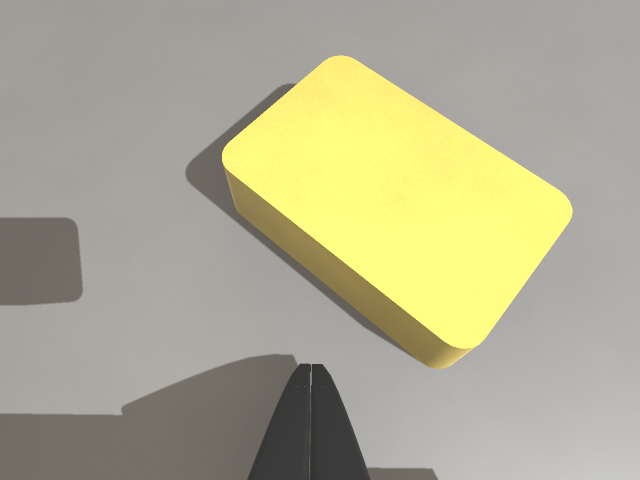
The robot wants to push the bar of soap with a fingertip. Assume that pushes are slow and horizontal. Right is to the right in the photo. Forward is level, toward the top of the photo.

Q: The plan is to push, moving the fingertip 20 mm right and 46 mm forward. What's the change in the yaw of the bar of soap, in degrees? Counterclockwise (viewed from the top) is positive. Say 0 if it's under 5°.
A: 0

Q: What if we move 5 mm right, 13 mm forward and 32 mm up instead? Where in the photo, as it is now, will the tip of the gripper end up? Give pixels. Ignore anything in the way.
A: (333, 307)

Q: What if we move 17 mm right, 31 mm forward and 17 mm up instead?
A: (375, 261)
